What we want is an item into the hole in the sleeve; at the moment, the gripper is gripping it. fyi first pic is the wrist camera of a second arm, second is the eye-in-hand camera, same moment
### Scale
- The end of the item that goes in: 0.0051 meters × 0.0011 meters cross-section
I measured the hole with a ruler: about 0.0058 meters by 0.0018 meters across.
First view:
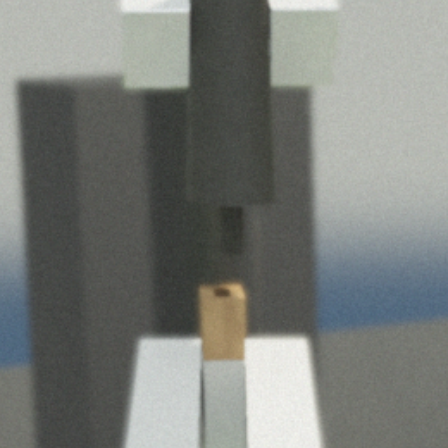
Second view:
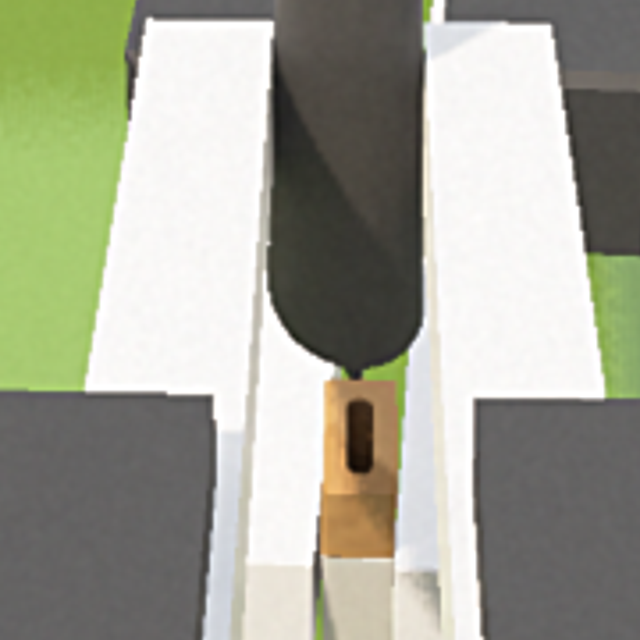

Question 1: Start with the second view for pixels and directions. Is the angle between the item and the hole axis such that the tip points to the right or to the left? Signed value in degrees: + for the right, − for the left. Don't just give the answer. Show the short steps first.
Tip at (344, 351)
30 mm back along its center line: (349, 23)
If it were straight, that would be at (347, 24)
The difference has a component of 2.1 px to the right
At about 17.74 px/mm, that's 2.1 / 17.74 = 0.1 mm
Its tail end leans asin(0.1 / 30) = 0° that way
Answer: 0
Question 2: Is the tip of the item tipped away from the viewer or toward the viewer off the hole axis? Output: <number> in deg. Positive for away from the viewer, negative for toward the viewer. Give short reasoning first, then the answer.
Tip at (344, 351)
30 mm back along its center line: (349, 23)
If it were straight, that would be at (347, 24)
The difference has a component of 0.3 px away from the viewer
At about 12.9 px/mm, that's 0.3 / 12.9 = 0.0 mm
Its tail end leans asin(0.0 / 30) = 0° that way
Answer: 0
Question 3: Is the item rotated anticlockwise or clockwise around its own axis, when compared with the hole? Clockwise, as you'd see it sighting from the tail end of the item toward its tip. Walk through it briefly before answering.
Across its tip, its midline runs from (336, 353) to (352, 349)
Matched to the hole, that would run from (336, 351) to (352, 351)
So it's rolled about 20° anticlockwise
Answer: anticlockwise
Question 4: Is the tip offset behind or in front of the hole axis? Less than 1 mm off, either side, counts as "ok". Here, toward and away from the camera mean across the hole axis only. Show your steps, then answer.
The second view: tip at (344, 351), hole at (360, 435)
The first view: tip at (232, 253), hole at (222, 292)
Let g be the gap along the axis, d the offset away from the second view's camera, and s the offset to the right in the second view
s ≈ -1.0 mm
In the second view it looks 5.2 mm out along the axis: 0.58 g + 0.81 d = 5.2
In the first view it looks 4.4 mm out along the axis: 0.98 g - 0.18 d - 0.01 s = 4.4
Solving: g = 5.0 mm, d = 2.8 mm
Answer: behind
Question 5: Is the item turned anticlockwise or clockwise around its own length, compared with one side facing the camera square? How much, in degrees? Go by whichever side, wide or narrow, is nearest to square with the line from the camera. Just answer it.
20° anticlockwise
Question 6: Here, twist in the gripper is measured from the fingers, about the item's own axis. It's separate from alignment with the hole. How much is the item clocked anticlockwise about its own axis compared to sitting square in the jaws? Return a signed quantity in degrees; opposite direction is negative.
+20
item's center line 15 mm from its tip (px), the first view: (230, 119)
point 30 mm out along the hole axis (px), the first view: (218, 28)
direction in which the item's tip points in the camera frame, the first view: [0.02, 0.99, 0.16]
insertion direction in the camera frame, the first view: [0.01, 0.99, 0.16]
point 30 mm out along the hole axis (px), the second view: (364, 120)
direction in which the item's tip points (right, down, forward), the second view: [0.01, 0.74, 0.68]
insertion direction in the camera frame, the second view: [0.01, 0.74, 0.68]
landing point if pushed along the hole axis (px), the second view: (344, 398)
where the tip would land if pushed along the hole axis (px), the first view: (232, 296)
